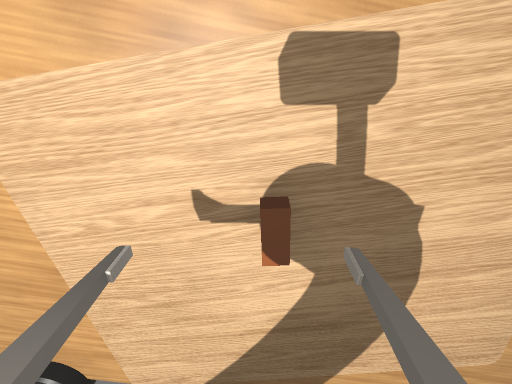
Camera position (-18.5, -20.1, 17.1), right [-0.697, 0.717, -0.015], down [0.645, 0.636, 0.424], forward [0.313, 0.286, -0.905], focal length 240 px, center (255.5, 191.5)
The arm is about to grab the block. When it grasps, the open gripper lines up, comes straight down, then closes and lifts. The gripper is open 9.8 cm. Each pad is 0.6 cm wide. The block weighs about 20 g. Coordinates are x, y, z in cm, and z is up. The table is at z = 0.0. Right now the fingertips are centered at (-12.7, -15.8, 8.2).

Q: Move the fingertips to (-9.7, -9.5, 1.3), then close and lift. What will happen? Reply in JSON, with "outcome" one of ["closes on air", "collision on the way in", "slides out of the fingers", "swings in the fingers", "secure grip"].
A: {"outcome": "secure grip"}

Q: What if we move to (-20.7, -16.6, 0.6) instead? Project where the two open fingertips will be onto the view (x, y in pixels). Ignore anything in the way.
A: (246, 95) and (400, 95)

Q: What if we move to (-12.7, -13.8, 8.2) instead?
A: (168, 273) and (369, 275)
